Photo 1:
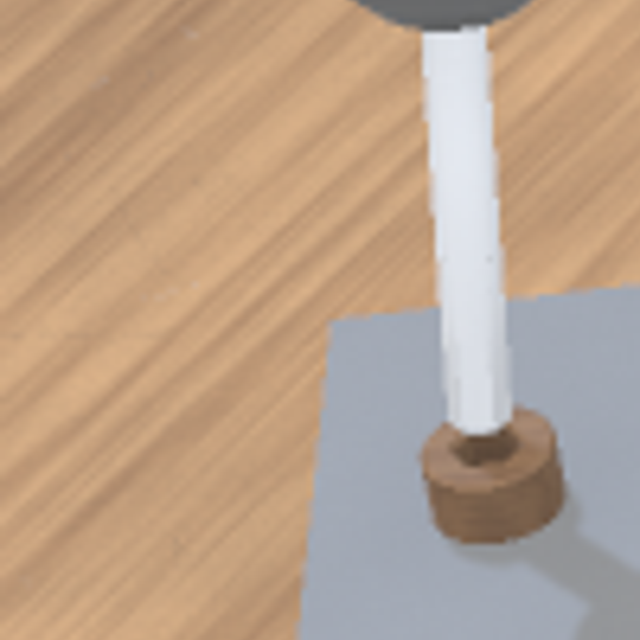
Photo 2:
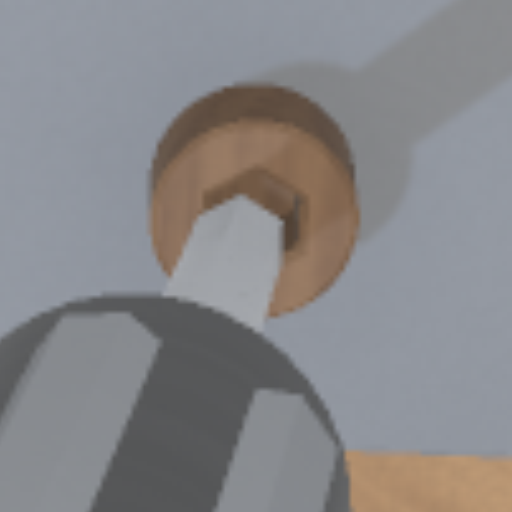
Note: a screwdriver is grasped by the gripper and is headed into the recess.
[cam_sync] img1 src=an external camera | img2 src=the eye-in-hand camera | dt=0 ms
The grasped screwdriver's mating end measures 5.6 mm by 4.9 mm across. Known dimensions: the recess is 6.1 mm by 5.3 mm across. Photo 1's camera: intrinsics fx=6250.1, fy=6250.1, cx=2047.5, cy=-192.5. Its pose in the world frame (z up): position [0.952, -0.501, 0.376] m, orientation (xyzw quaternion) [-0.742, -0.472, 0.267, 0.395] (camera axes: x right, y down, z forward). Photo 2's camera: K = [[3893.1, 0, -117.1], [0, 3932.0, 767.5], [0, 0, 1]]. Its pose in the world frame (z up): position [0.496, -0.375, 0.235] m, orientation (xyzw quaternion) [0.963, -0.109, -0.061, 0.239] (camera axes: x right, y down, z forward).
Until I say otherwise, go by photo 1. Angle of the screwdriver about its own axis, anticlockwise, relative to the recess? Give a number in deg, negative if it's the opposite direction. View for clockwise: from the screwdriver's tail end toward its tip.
1
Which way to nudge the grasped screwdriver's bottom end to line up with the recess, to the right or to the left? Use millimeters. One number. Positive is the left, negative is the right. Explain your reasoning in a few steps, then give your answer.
Tip at (480, 421), recess at (487, 443)
Gap along the axis ≈ 2.0 mm
Pushed straight in, it lands at (483, 438)
Its miss has a component of 2.5 px to the left
Scale that way ≈ 11.33 px/mm
Offset = 2.5 / 11.33 = 0.2 mm
=> -0.2
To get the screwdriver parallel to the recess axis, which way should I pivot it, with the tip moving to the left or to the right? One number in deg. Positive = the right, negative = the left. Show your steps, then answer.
Tip at (480, 421)
30 mm back along its center line: (460, 132)
If it were straight, that would be at (426, 156)
The difference has a component of 38.5 px to the right
At about 11.63 px/mm, that's 38.5 / 11.63 = 3.3 mm
Its tail end leans asin(3.3 / 30) = 6° that way, so its tip points to the left
=> 6
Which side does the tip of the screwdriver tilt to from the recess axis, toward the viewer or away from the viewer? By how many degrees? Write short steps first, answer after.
Tip at (480, 421)
30 mm back along its center line: (460, 132)
If it were straight, that would be at (426, 156)
The difference has a component of 20.4 px away from the viewer
At about 6.37 px/mm, that's 20.4 / 6.37 = 3.2 mm
Its tail end leans asin(3.2 / 30) = 6° that way, so its tip points toward the viewer
=> 6° toward
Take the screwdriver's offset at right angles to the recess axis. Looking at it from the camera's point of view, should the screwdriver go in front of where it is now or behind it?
front
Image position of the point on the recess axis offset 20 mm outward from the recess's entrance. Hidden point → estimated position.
(451, 269)
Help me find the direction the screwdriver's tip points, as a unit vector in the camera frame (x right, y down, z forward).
[-0.05, 0.90, 0.43]
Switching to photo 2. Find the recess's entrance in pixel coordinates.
(254, 223)
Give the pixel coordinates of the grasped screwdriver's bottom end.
(239, 240)
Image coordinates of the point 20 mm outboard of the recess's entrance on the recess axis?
(260, 355)
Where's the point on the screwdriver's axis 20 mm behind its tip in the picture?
(201, 339)
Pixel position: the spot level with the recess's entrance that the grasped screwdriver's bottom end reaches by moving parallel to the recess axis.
(239, 228)
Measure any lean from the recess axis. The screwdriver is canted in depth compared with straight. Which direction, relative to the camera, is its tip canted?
Away from the camera
